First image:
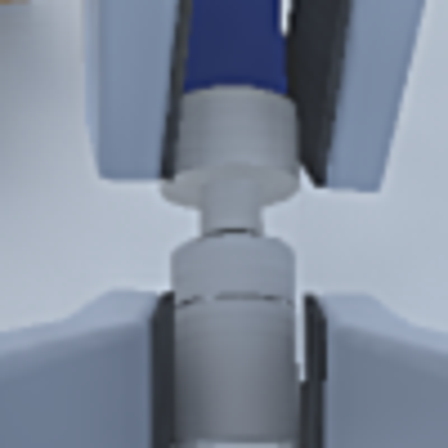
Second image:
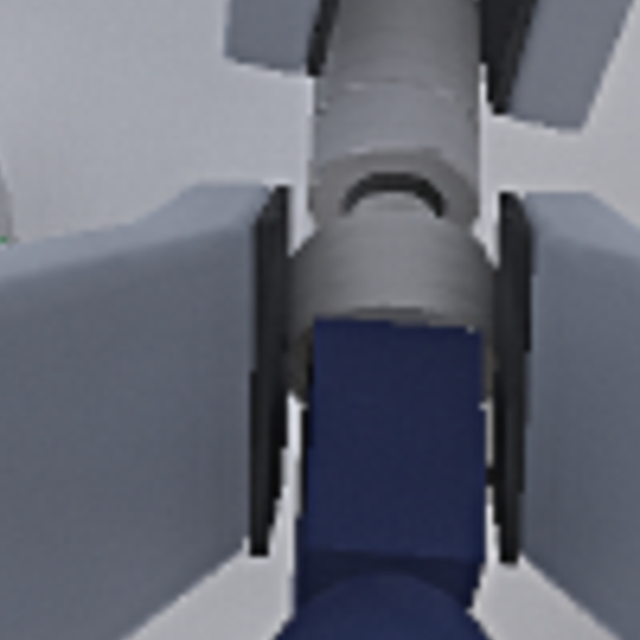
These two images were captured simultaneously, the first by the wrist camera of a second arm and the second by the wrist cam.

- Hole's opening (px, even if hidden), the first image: [232, 251]
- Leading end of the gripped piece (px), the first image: [231, 238]
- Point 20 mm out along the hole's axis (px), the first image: [227, 96]
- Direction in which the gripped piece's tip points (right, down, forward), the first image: [0.03, 0.97, -0.24]
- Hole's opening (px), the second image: [393, 206]
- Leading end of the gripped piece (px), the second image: [393, 221]
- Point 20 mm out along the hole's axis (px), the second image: [387, 399]
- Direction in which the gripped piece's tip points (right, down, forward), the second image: [0.04, -0.75, 0.66]
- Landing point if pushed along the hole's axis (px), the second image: [393, 206]
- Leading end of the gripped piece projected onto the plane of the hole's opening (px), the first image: [232, 251]
